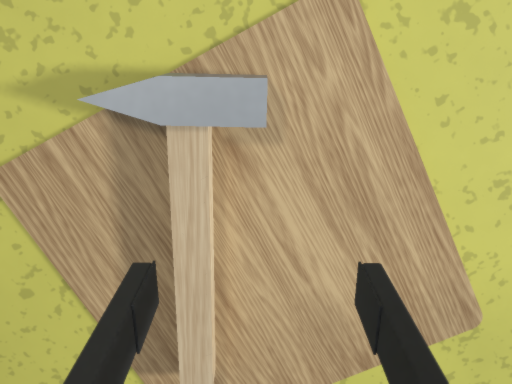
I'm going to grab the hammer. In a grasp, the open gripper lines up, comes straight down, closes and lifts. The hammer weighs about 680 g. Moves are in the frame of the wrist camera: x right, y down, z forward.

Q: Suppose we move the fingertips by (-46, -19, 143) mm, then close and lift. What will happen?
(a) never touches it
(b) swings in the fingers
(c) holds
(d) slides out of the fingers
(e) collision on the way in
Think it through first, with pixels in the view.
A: Open fingertips: (139, 206) and (234, 206)
Their height above the table: 26 mm
Way in: clear.
Between the pads: nothing. They close 4 mm short of it.
Answer: a

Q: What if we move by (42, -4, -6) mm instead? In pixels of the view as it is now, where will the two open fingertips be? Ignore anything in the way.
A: (290, 271) and (498, 272)

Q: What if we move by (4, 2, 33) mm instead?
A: (187, 267) and (345, 268)

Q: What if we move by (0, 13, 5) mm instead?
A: (160, 319) and (352, 320)
